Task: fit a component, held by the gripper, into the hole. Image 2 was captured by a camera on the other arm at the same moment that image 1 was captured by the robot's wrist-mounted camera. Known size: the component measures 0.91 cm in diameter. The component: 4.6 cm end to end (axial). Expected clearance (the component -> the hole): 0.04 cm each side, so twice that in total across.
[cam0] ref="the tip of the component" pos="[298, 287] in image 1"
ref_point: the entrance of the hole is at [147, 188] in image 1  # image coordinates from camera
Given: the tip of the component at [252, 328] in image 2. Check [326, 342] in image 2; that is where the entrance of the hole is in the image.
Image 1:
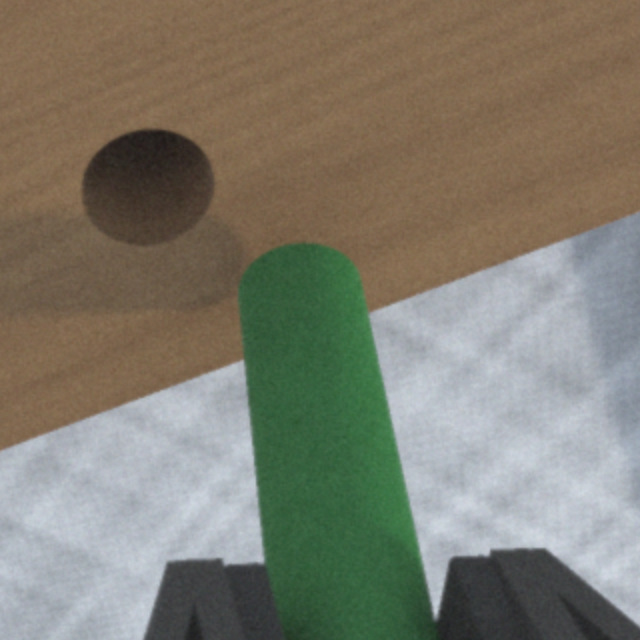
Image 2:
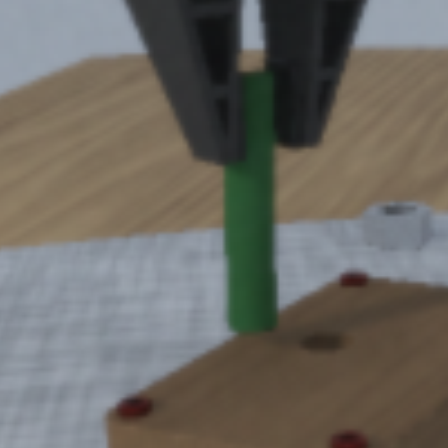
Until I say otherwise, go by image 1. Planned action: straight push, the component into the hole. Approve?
Not yet. Swing the component's rear end 6.7 degrees right and 2.7 degrees closer to the camera, pivoting on its tip. Shift the component 8.6 mm left and 9.8 mm closer to the camera. Then push it straight in.

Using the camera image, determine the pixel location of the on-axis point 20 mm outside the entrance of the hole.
[183, 347]

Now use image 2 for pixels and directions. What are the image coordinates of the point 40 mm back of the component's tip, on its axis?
[248, 104]

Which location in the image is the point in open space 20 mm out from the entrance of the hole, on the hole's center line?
[320, 235]

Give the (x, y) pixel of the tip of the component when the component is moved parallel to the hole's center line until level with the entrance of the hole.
[254, 348]

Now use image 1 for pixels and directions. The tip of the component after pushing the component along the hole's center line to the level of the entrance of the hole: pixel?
[288, 260]

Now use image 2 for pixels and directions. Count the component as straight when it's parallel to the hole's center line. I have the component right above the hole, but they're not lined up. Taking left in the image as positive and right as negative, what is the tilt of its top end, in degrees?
-2.1°

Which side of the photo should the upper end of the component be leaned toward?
The left.
